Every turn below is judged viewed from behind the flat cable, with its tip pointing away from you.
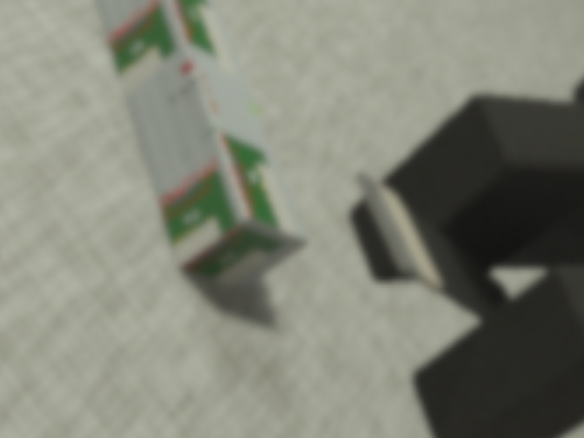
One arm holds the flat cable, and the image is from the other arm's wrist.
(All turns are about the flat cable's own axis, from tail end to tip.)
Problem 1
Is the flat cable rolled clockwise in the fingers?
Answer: Yes
